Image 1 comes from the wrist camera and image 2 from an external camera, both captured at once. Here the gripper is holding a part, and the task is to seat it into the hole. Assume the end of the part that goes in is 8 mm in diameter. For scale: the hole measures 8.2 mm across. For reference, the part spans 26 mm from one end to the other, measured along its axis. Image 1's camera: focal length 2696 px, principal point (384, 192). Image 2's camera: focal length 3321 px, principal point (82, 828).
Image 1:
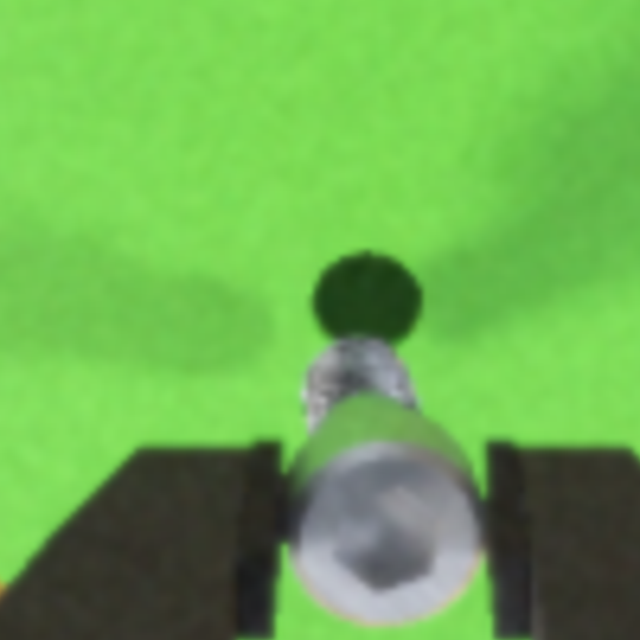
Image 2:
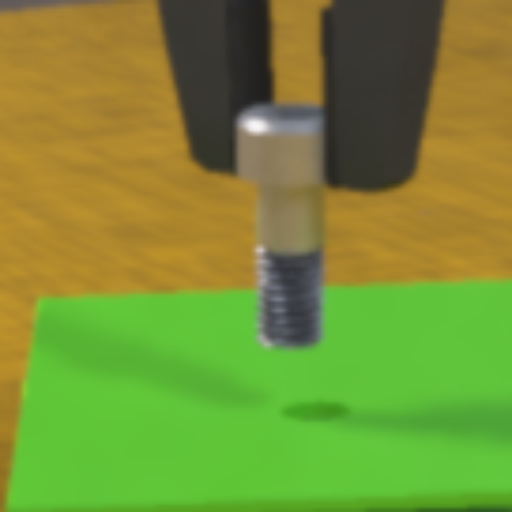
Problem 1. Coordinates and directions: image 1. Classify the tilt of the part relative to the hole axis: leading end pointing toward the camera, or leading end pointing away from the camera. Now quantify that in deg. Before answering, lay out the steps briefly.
Leading end at (356, 387)
20 mm back along its center line: (380, 499)
If it were straight, that would be at (361, 496)
The difference has a component of 4.7 px away from the camera
At about 14.77 px/mm, that's 4.7 / 14.77 = 0.3 mm
Its rear end leans asin(0.3 / 20) = 1° that way, so its leading end points toward the camera
So: Toward, 1 deg

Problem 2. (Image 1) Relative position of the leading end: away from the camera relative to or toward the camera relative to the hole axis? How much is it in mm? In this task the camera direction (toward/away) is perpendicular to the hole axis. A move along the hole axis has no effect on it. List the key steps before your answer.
Image 1: leading end at (356, 387), hole at (366, 304)
Image 2: leading end at (289, 341), hole at (316, 410)
Let g be the gap along the axis, d the offset away from image 1's camera, and s the offset to the right in image 1
s ≈ -1.0 mm
In image 1 it looks 5.7 mm out along the axis: 0.31 g + 0.95 d + 0.01 s = 5.7
In image 2 it looks 8.0 mm out along the axis: 0.97 g - 0.19 d - 0.17 s = 8.0
Solving: g = 8.7 mm, d = 3.2 mm
So: Away, 3.2 mm

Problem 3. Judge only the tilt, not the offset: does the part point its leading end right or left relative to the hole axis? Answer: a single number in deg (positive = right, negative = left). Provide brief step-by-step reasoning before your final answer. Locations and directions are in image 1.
Leading end at (356, 387)
20 mm back along its center line: (380, 499)
If it were straight, that would be at (361, 496)
The difference has a component of 18.8 px right
At about 15.88 px/mm, that's 18.8 / 15.88 = 1.2 mm
Its rear end leans asin(1.2 / 20) = 3° that way, so its leading end points left
So: -3
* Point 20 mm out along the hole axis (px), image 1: (372, 400)
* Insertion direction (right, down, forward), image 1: [-0.02, -0.27, 0.96]
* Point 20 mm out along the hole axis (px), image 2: (312, 240)
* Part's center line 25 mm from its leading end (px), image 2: (292, 124)
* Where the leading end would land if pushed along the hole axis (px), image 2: (291, 415)
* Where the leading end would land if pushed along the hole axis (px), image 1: (355, 346)

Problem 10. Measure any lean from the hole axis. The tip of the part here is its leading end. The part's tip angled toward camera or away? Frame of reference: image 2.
away

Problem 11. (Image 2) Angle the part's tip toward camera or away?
toward
